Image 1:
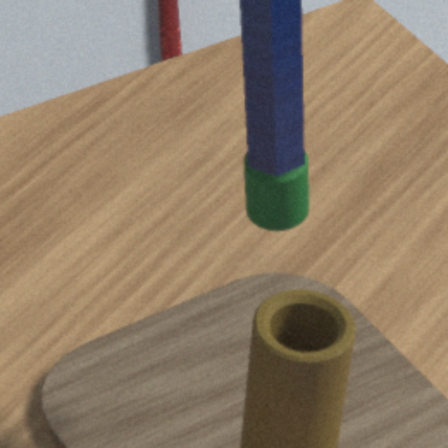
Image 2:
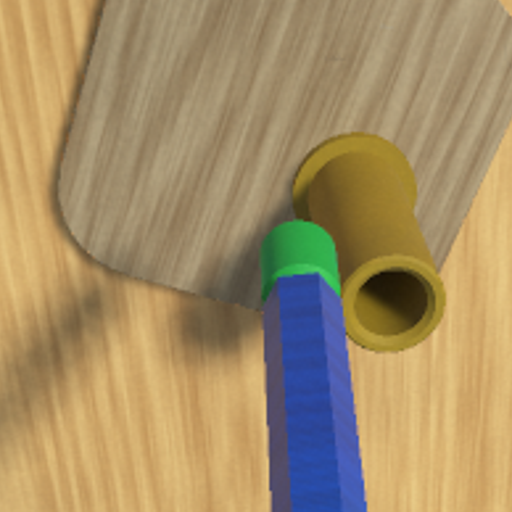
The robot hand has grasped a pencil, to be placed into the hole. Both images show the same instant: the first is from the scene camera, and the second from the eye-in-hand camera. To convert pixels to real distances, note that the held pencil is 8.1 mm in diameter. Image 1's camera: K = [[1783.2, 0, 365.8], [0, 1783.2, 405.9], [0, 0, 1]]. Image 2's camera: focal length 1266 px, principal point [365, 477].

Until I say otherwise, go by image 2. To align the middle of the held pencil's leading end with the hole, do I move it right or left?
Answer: right
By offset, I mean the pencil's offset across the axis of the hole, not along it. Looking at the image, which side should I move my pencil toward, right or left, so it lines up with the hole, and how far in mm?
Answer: Right, 8.3 mm
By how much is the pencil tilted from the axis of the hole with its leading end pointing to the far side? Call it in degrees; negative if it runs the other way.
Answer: -4
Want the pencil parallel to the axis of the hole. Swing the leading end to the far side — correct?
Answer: yes
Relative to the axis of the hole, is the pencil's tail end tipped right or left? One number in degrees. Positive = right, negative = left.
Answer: -5
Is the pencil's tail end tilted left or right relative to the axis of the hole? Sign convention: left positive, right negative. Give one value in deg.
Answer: 5
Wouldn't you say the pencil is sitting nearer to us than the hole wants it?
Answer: Yes
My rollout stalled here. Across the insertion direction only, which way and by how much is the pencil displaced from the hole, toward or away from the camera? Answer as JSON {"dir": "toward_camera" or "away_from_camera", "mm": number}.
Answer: {"dir": "toward_camera", "mm": 12.9}
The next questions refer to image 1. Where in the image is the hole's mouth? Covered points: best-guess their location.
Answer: [304, 322]
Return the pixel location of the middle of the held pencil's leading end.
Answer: [277, 214]
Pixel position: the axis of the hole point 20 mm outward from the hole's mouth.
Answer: [320, 199]
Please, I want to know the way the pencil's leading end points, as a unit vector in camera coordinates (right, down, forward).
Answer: [-0.01, 0.65, 0.76]
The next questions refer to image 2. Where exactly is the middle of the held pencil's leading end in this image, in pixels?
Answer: [297, 248]
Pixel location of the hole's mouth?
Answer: [392, 306]
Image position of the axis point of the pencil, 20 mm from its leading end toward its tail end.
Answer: [306, 362]
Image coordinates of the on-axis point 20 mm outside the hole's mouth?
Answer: [424, 402]
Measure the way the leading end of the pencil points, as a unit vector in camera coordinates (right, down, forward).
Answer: [-0.08, -0.68, 0.73]
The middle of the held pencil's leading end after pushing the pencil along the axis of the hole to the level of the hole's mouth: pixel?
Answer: [293, 230]
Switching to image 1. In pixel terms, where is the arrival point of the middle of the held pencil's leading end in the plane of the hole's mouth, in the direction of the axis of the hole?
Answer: [275, 240]
